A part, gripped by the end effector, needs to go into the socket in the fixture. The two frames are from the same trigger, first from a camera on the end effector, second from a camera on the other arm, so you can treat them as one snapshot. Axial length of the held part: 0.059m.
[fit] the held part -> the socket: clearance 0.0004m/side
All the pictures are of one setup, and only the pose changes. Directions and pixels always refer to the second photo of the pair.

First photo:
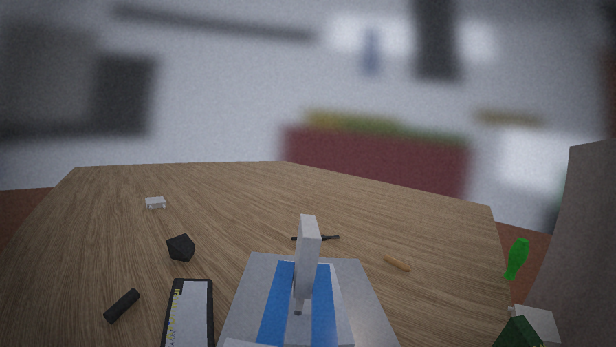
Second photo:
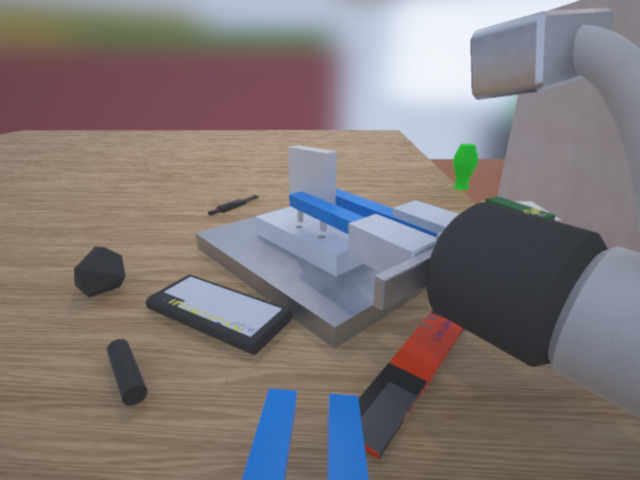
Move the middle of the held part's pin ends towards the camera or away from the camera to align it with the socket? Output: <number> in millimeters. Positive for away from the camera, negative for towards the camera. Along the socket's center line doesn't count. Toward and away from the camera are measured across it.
1.8
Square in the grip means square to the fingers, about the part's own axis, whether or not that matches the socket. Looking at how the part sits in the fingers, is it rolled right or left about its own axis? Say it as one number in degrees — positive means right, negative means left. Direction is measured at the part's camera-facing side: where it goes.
5
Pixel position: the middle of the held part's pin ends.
[311, 226]

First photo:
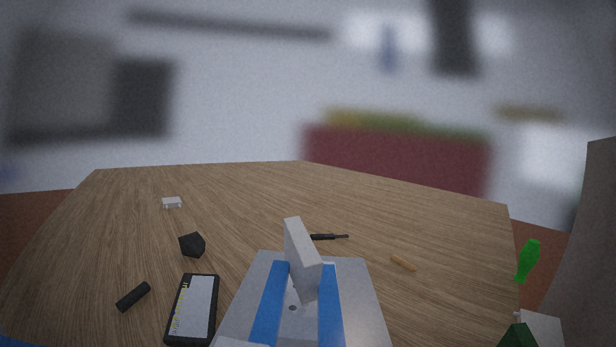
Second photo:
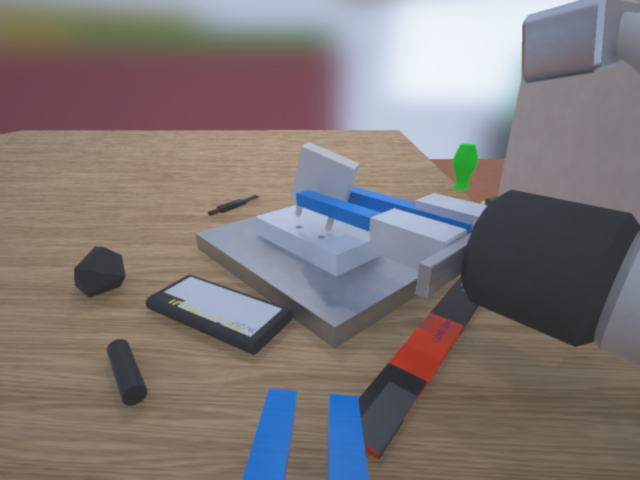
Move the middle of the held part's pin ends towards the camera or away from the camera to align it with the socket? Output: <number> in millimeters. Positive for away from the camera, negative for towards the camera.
-1.9
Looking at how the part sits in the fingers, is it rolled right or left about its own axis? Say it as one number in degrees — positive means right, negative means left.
23
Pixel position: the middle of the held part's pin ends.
[312, 222]
